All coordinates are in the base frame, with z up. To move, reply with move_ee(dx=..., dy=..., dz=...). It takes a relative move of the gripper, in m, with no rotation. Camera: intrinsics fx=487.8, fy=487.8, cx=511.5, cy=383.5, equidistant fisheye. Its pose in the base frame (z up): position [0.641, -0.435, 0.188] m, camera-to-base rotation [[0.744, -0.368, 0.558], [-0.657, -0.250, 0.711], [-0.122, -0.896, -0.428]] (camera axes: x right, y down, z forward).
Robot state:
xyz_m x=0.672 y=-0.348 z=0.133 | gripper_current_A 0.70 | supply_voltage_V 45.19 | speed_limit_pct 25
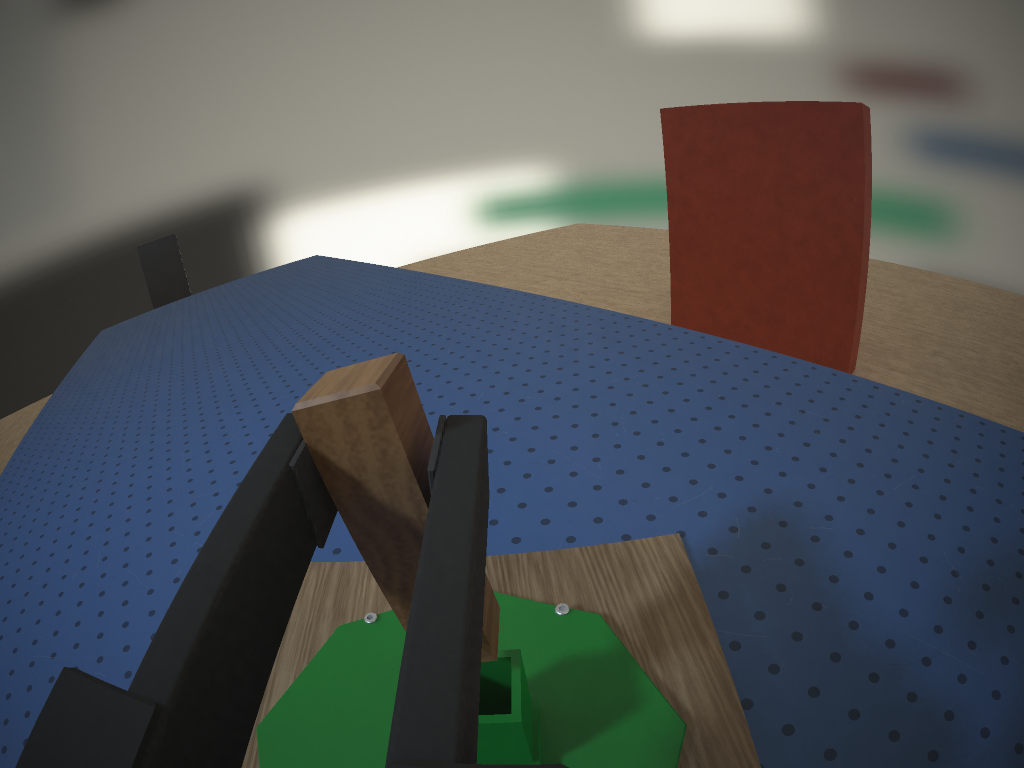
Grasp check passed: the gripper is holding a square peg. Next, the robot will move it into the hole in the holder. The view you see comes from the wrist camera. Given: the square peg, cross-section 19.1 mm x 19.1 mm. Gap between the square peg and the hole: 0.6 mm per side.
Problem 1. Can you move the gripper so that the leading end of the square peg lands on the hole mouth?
move_ee(dx=-0.003, dy=-0.004, dz=-0.019)
